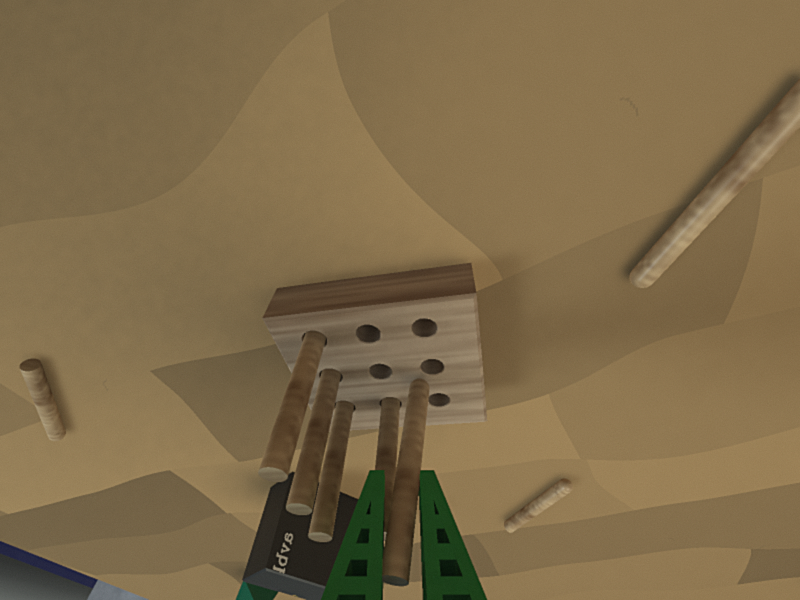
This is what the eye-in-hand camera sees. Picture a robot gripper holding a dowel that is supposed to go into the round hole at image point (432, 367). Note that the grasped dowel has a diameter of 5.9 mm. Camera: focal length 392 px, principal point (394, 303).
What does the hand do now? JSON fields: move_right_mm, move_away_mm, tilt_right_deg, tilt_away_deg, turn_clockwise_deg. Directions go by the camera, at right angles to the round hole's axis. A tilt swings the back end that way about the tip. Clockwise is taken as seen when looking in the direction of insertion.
{"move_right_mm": 3.5, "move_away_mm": -5.4, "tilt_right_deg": 5, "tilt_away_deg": 0, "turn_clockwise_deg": 0}

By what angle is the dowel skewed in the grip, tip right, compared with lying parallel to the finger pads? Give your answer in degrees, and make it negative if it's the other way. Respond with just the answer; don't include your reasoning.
8.8

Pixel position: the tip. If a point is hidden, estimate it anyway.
(420, 380)

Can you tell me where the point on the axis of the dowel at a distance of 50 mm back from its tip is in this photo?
(394, 574)

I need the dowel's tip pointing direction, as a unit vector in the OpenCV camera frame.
[0.15, -0.62, 0.77]

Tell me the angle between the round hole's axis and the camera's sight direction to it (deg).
48.1 degrees

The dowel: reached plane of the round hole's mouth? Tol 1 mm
Yes

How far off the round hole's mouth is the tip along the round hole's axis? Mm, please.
0.5 mm

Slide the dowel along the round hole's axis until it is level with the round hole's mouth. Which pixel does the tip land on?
(420, 379)

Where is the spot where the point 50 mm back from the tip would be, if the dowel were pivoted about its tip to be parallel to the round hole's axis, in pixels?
(418, 577)

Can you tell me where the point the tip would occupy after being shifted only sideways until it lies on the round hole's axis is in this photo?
(432, 368)
